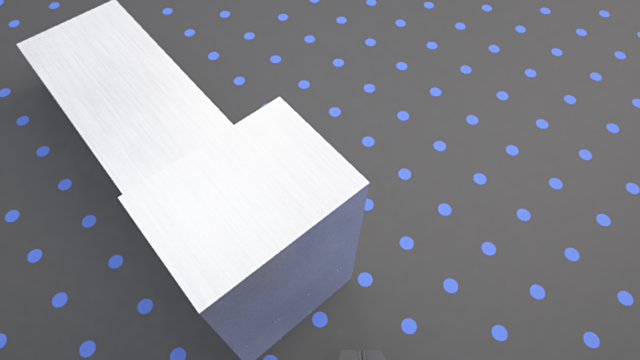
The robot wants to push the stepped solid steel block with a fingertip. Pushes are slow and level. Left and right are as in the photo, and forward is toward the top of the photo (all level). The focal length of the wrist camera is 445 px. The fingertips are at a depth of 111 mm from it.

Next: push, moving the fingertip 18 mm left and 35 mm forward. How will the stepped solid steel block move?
It slides, and turns counterclockwise by about 5° (seen from above).
